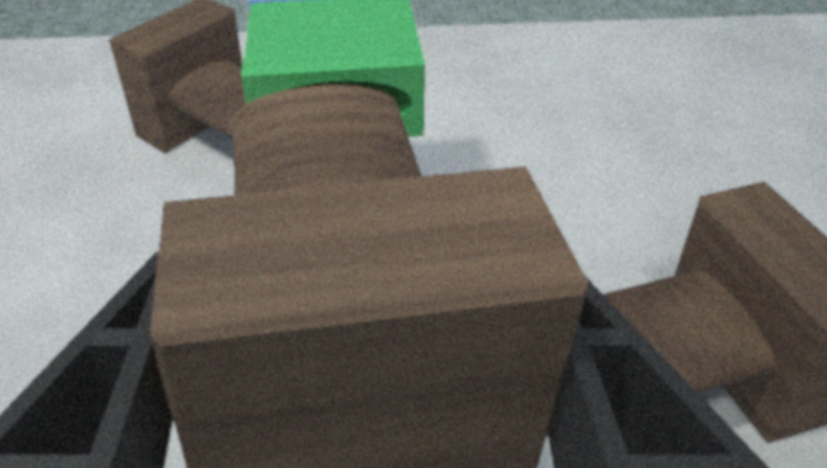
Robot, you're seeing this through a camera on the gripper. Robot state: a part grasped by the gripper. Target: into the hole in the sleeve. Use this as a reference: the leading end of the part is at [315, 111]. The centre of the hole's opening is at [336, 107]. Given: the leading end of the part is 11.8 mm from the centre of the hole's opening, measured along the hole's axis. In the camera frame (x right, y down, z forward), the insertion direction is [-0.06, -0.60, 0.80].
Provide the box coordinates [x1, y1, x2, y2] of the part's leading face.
[239, 87, 389, 134]
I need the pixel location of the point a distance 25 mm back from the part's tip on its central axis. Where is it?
[328, 181]
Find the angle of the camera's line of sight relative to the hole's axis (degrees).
34
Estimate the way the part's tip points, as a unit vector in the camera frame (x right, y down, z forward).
[-0.15, -0.59, 0.79]
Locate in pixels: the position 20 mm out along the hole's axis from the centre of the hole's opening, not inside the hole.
[339, 157]
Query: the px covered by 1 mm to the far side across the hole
3.3
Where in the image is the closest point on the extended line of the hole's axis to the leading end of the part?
[338, 135]
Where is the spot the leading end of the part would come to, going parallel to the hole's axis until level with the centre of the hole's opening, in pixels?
[315, 83]
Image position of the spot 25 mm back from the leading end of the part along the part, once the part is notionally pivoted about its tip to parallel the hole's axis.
[317, 182]
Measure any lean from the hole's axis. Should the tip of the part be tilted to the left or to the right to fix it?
The tip should be tilted to the right.
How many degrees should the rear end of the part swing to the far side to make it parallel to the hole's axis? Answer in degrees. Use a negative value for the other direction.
0
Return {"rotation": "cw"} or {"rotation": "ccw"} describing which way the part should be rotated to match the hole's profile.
{"rotation": "ccw"}
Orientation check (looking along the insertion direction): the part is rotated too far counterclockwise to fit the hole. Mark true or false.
False
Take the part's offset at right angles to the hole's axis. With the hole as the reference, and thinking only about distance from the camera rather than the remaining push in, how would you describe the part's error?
Closer to the camera than the target
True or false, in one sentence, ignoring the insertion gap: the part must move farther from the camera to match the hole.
True, it must move farther from the camera.
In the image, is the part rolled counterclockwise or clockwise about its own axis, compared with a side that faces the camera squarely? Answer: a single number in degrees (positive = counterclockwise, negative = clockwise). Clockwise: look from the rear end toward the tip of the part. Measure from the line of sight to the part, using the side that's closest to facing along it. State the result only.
-7
